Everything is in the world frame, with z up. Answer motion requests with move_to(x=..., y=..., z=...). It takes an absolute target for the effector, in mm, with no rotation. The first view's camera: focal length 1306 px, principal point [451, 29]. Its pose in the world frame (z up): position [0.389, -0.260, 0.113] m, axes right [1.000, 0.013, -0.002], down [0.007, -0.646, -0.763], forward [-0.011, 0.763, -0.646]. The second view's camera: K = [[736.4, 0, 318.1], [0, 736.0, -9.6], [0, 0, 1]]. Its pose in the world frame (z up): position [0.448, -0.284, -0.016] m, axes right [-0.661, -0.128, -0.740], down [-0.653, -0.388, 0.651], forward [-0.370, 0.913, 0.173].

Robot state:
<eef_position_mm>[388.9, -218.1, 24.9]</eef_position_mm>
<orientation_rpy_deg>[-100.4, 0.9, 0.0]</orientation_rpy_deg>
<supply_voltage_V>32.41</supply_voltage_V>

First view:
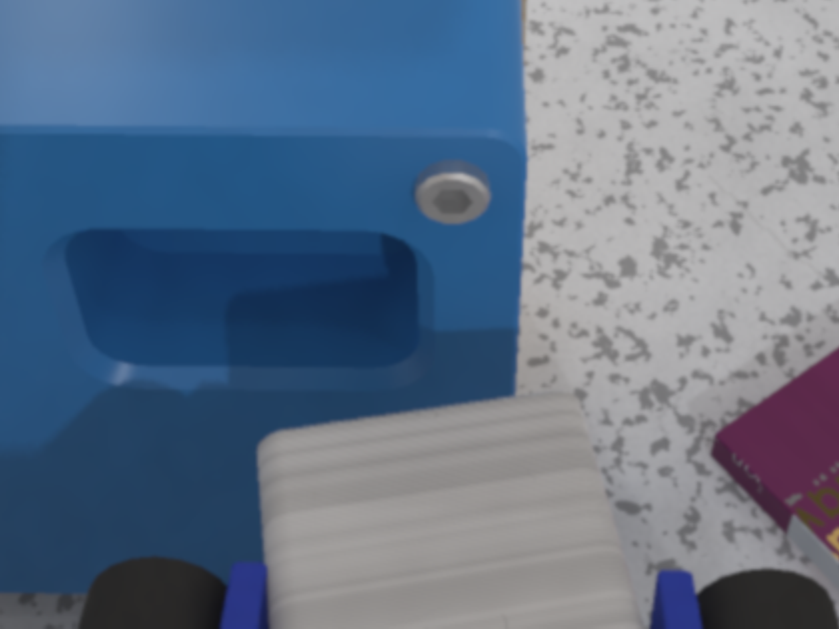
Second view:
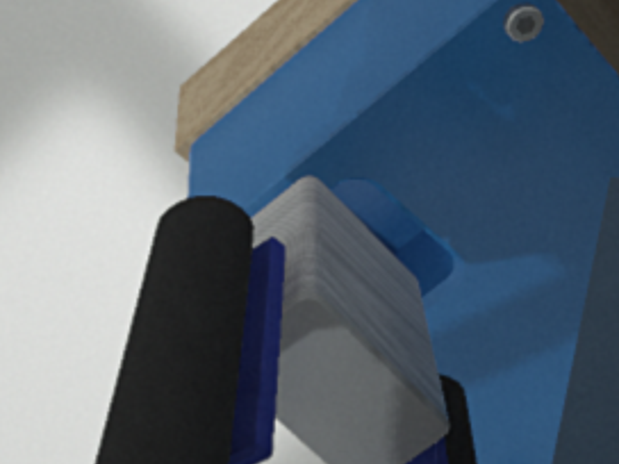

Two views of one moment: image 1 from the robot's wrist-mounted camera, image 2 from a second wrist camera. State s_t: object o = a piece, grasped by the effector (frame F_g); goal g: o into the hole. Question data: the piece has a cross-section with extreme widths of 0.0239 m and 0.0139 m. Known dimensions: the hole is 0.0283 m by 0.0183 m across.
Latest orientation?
[-100.4, 0.9, 0.0]

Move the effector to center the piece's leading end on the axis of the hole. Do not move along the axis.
move_to(x=374.2, y=-218.1, z=26.8)
